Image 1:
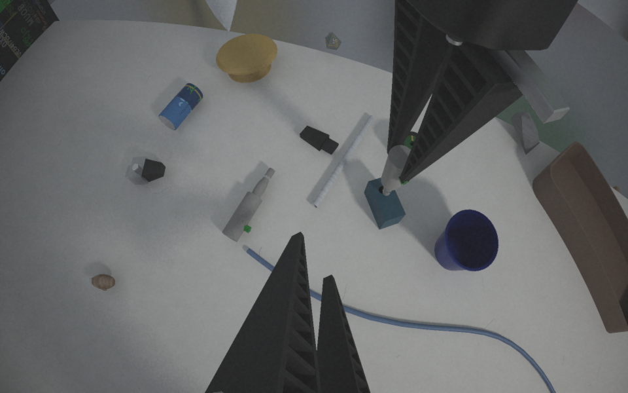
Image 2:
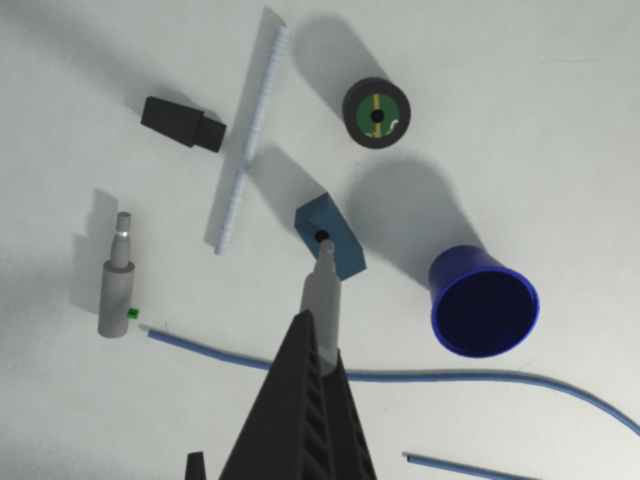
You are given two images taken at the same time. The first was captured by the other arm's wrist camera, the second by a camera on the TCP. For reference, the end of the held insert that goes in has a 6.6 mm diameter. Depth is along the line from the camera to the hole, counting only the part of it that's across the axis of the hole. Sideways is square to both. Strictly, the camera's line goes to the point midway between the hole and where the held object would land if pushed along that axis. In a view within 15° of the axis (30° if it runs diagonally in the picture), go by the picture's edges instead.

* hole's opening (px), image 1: [382, 190]
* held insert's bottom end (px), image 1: [386, 192]
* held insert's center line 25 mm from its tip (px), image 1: [390, 182]
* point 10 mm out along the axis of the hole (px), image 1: [385, 184]
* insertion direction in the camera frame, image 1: [-0.01, 0.39, 0.92]
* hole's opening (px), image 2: [322, 236]
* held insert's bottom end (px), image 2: [327, 245]
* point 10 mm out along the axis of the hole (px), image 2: [322, 245]
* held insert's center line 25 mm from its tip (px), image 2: [323, 276]
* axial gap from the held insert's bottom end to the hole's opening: 3.3 mm
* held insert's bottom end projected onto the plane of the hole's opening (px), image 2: [327, 242]
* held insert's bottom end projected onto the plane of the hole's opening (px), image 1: [385, 193]

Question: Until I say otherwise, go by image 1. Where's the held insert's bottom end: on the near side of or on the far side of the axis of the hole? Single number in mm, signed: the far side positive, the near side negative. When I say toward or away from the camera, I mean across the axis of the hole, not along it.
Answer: -1.9

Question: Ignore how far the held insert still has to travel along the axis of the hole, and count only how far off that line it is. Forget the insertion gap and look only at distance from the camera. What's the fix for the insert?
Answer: Move it away from the camera.

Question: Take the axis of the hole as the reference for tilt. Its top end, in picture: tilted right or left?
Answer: left

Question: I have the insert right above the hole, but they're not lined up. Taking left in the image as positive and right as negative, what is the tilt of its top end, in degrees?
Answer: 1.8°

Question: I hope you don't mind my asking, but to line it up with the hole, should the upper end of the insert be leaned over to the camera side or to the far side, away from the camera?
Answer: Far side

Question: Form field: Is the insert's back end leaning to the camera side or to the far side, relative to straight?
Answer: The back end leans 9.5° to the camera side.

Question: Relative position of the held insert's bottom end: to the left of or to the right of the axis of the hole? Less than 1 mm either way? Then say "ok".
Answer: right

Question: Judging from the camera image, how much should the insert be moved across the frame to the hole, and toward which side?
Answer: 3.3 mm toward the left
